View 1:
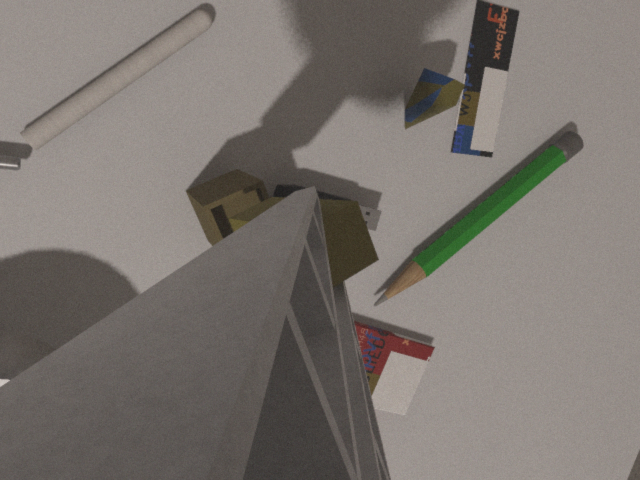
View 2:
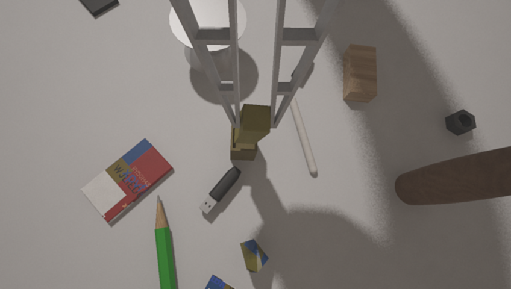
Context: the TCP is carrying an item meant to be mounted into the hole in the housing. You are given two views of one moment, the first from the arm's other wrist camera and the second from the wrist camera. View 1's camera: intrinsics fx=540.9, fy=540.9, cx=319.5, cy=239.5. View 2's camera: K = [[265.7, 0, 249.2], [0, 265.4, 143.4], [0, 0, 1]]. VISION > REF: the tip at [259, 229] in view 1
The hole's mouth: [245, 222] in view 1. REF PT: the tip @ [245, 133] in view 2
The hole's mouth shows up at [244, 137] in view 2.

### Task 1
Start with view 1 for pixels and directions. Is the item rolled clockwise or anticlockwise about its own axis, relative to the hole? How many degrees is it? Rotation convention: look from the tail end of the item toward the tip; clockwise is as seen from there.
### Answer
0°

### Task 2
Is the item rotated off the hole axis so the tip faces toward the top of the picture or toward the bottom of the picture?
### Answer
Down

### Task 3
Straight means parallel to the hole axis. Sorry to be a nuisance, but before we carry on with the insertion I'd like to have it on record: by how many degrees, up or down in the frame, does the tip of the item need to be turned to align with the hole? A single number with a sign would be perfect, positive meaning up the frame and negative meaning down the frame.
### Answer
+8°
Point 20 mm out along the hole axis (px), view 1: [265, 237]
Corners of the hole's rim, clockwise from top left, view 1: [210, 209], [259, 187], [278, 234], [231, 257]
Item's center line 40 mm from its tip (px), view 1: [329, 243]
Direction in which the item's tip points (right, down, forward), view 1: [-0.48, -0.09, 0.87]
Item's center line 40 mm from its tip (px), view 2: [255, 120]
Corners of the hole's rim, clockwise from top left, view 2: [233, 126], [255, 127], [255, 149], [232, 148]
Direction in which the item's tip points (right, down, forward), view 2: [-0.15, 0.13, 0.98]
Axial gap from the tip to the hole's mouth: 12.0 mm
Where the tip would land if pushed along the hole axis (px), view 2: [244, 138]
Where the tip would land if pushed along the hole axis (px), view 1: [247, 221]

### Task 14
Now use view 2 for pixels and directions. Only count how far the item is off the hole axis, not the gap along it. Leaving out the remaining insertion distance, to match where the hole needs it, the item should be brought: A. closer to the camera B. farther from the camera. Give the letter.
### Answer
B

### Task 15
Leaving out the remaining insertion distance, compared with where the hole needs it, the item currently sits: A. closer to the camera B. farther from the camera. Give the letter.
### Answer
A
